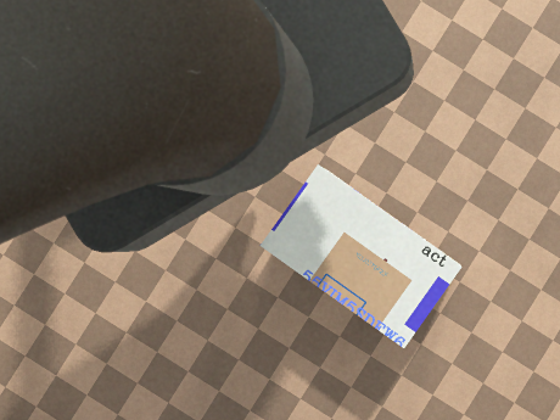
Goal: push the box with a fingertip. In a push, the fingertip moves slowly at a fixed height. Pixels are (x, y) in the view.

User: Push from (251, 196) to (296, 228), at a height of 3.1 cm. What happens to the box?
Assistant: It slides along with almost no turn.
